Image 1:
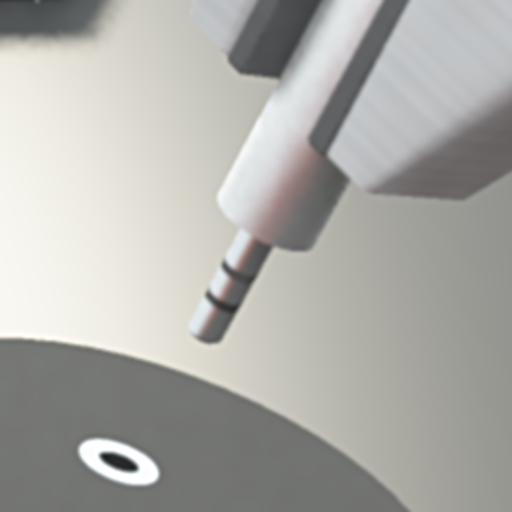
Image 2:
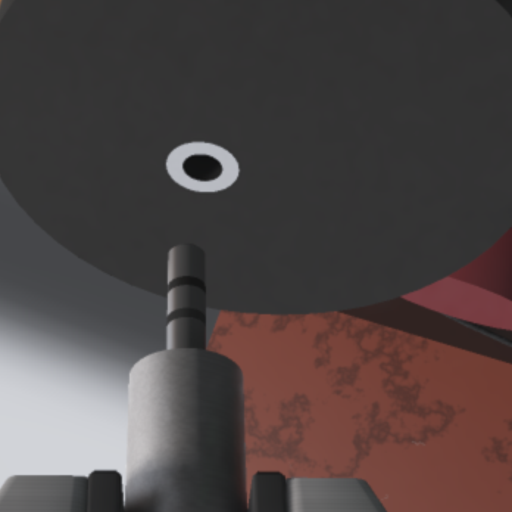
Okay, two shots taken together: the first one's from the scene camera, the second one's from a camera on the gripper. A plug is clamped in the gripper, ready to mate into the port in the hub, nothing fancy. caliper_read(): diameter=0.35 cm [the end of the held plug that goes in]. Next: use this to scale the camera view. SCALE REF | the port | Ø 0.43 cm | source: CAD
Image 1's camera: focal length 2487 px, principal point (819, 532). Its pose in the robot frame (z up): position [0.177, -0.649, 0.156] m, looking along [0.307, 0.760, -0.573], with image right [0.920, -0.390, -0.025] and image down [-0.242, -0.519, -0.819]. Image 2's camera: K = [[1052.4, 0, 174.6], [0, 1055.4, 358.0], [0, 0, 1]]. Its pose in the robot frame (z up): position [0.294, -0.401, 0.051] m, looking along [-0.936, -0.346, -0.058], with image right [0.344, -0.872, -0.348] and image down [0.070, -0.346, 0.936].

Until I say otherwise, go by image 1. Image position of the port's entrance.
(118, 462)

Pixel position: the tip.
(203, 336)

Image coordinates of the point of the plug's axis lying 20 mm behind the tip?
(295, 168)

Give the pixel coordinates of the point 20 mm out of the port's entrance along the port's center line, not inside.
(191, 285)

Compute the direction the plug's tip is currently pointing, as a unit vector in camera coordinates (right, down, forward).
[-0.53, 0.76, 0.38]

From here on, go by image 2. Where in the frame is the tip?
(186, 251)

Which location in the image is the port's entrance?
(202, 167)

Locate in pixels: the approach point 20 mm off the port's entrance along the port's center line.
(179, 326)

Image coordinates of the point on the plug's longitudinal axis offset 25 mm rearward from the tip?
(185, 494)

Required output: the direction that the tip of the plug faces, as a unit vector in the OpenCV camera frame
[0.01, -0.85, 0.53]

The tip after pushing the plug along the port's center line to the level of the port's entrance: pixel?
(203, 139)

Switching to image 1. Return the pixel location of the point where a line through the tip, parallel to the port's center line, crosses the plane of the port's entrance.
(152, 460)

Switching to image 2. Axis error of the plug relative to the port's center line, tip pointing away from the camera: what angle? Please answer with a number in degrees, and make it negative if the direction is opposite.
1

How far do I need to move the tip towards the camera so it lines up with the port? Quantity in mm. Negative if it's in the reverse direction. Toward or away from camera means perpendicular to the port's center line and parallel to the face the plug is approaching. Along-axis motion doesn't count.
-4

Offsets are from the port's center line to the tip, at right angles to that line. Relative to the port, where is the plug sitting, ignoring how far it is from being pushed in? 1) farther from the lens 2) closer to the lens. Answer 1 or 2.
2

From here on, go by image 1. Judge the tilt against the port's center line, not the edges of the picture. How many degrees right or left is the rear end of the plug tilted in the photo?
5° right.
